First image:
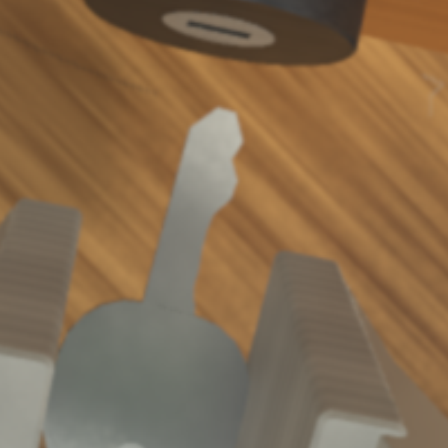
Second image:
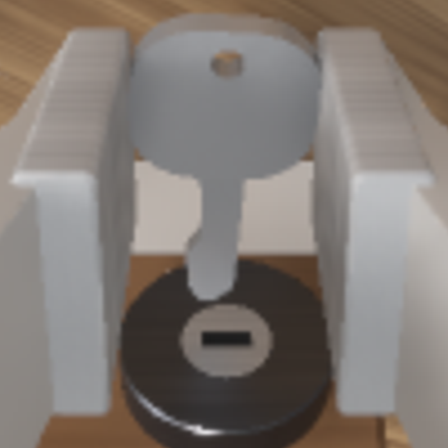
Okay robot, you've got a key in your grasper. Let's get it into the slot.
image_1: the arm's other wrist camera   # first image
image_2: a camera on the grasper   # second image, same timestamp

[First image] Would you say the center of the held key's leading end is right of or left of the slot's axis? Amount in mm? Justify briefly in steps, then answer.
Tip at (225, 111), slot at (218, 29)
Gap along the axis ≈ 8.6 mm
Pushed straight in, it lands at (239, 38)
Its miss has a component of 22.6 px right
Scale that way ≈ 8.74 px/mm
Offset = 22.6 / 8.74 = 2.6 mm
Answer: right, 2.6 mm
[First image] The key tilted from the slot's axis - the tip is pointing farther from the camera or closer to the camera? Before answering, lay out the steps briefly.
If it were straight, the key would be seen about 81° from end-on
It's seen about 84° from end-on
Its tail end leans 84 - 81 = 3° farther from the camera, so its tip points closer to the camera
Answer: closer
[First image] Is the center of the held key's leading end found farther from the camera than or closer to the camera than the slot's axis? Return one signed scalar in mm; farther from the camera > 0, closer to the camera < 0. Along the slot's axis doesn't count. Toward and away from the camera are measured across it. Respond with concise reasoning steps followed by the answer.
The first image: tip at (225, 111), slot at (218, 29)
The second image: tip at (206, 293), slot at (226, 340)
Let g be the gap along the axis, d the offset away from the first image's camera, and s the offset to the right in the first image
s ≈ 2.6 mm
In the first image it looks 8.9 mm out along the axis: 0.97 g + 0.22 d = 8.9
In the second image it looks 6.6 mm out along the axis: 0.58 g + 0.81 d - 0.08 s = 6.6
Solving: g = 8.7 mm, d = 2.2 mm
Answer: 2.2
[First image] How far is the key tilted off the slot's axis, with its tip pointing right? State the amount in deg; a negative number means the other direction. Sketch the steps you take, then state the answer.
Tip at (225, 111)
30 mm back along its center line: (156, 360)
If it were straight, that would be at (175, 366)
The difference has a component of 19.2 px left
At about 8.63 px/mm, that's 19.2 / 8.63 = 2.2 mm
Its tail end leans asin(2.2 / 30) = 4° that way, so its tip points right
Answer: 4
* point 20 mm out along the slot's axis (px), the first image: (184, 202)
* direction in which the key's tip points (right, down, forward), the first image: [0.26, -0.96, -0.05]
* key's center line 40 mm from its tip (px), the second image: (227, 66)
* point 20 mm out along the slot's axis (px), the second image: (226, 252)
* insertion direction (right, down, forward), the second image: [0.00, 0.74, 0.67]
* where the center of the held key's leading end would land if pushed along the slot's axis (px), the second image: (207, 329)
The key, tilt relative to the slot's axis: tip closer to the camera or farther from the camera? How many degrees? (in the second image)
closer, 3 deg
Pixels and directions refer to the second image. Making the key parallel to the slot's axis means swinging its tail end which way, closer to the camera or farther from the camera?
closer
